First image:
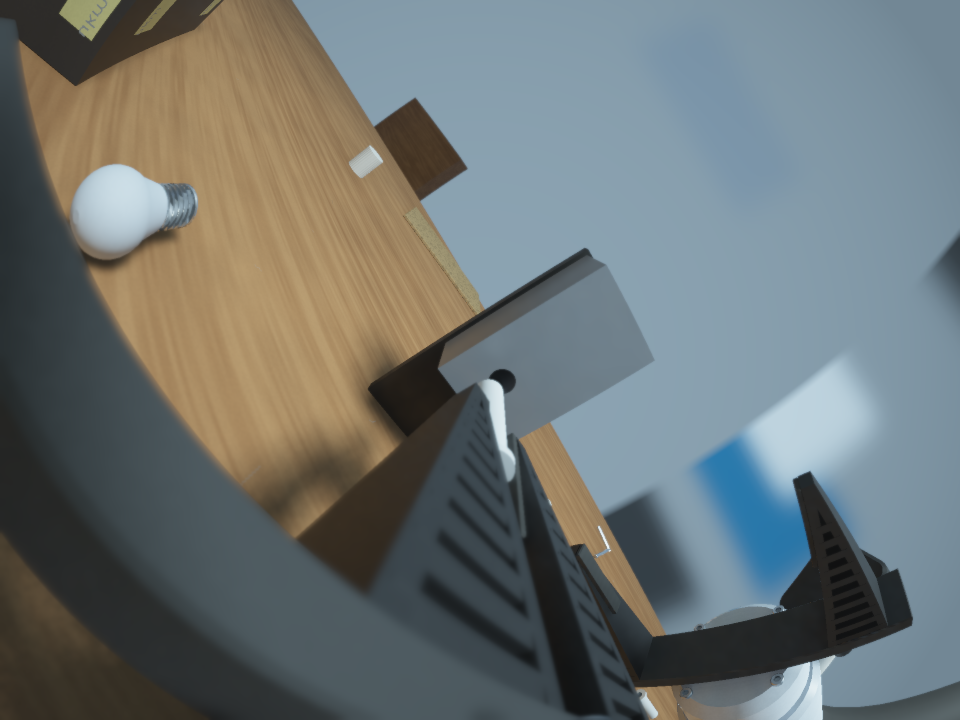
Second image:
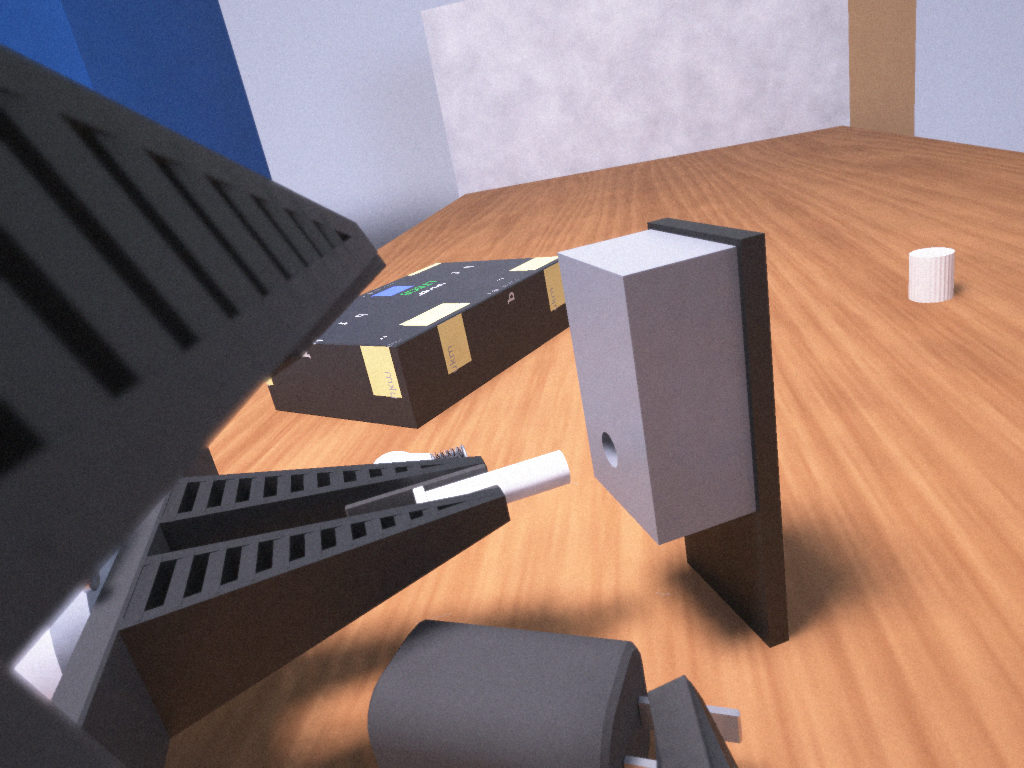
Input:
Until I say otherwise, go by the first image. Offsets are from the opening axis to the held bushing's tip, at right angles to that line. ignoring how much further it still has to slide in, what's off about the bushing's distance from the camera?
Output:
it's too close

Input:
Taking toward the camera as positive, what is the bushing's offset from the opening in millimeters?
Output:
2 mm

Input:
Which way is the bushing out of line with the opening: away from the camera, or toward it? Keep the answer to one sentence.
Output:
It is out of line toward the camera.

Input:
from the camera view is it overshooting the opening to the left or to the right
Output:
to the left

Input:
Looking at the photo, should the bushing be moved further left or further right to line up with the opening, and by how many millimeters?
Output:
Further right, 4 mm

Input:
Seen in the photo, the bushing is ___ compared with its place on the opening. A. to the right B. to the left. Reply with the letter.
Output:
B
